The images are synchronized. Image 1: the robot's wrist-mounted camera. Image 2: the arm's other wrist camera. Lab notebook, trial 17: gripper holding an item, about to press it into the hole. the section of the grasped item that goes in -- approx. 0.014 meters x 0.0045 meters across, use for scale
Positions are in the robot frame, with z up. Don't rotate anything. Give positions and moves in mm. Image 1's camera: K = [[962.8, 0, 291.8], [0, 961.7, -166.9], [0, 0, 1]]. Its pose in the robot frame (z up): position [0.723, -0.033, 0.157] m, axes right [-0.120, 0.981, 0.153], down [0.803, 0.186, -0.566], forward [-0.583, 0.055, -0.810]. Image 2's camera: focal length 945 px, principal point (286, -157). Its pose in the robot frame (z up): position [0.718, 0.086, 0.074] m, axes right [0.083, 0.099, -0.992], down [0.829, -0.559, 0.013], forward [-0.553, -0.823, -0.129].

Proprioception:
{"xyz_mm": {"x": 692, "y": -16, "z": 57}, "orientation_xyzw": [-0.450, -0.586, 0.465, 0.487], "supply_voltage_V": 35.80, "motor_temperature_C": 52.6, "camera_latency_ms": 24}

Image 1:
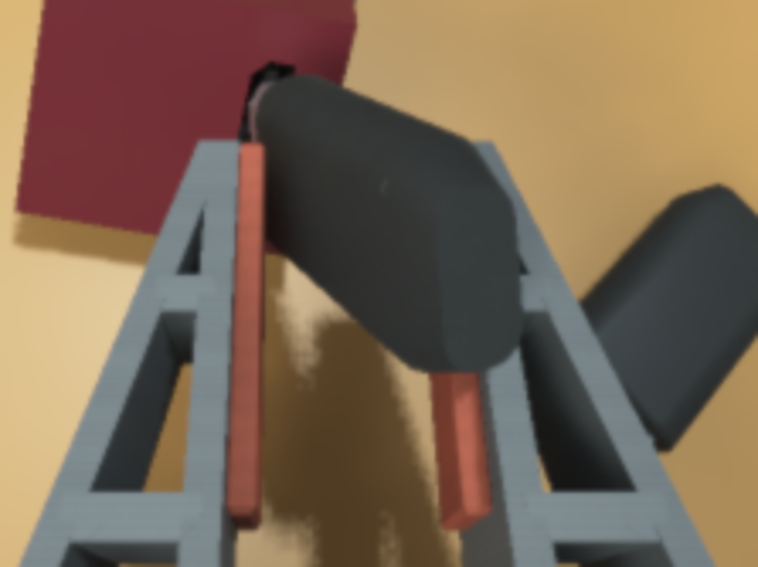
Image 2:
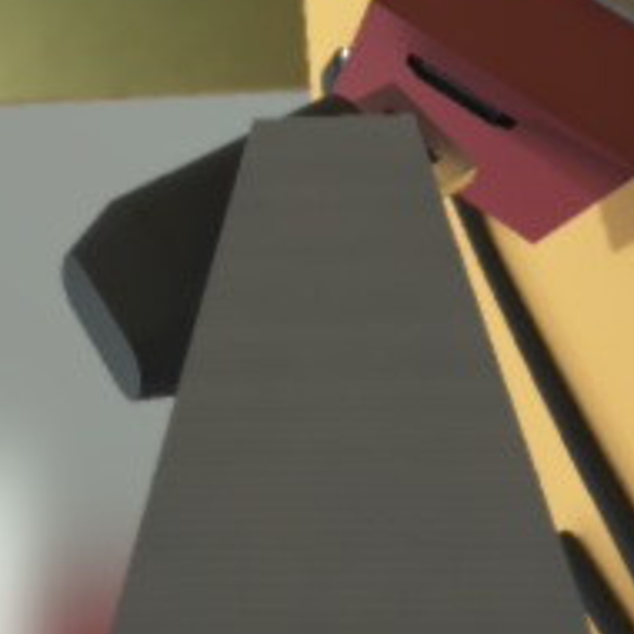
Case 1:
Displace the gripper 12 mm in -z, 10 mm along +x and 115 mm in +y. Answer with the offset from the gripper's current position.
{"x": 10, "y": 115, "z": -12}
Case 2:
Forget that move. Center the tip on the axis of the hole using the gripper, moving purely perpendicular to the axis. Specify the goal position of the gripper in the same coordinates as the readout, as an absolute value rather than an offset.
{"x": 692, "y": -17, "z": 57}
